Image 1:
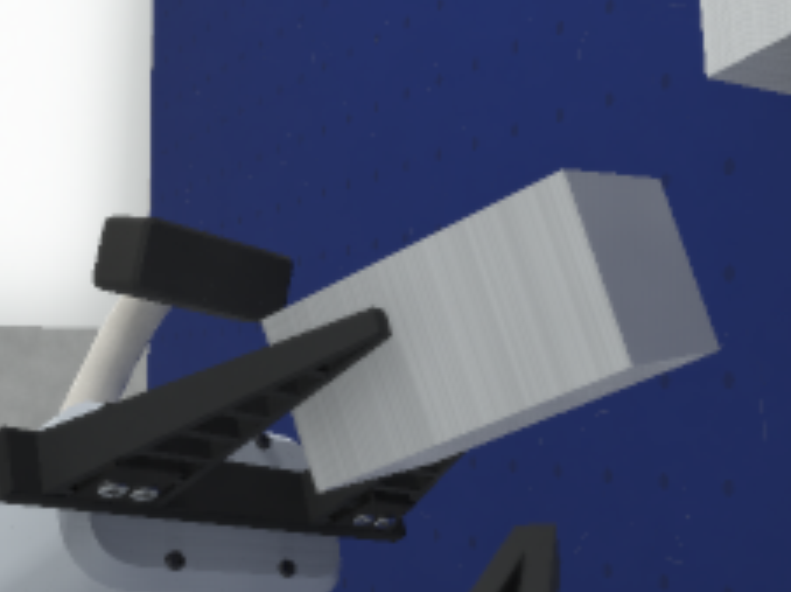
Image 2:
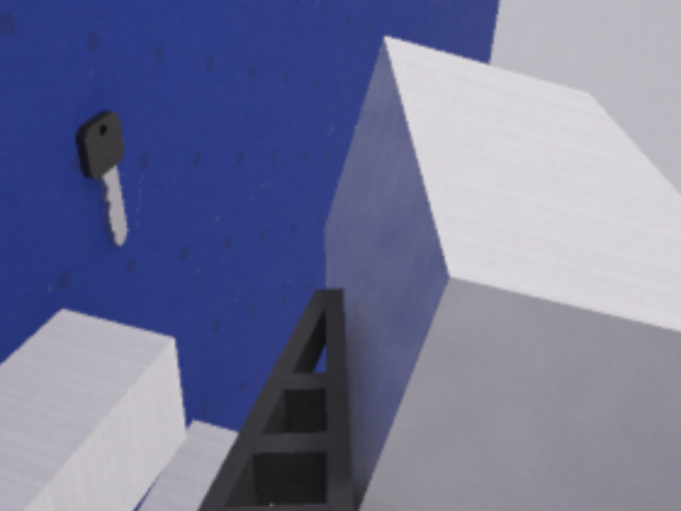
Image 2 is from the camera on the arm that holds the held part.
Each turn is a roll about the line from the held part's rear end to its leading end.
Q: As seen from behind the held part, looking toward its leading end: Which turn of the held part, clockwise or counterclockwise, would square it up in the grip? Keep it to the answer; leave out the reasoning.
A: counterclockwise
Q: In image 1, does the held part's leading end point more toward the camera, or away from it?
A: toward
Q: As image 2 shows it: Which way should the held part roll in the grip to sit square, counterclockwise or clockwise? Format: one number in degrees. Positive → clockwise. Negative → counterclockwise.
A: -17
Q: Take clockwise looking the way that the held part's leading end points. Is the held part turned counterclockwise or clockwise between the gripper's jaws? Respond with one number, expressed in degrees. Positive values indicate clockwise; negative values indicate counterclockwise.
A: 17
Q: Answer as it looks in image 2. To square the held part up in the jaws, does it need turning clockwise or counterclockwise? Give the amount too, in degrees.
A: 17° counterclockwise
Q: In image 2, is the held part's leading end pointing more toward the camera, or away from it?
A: away
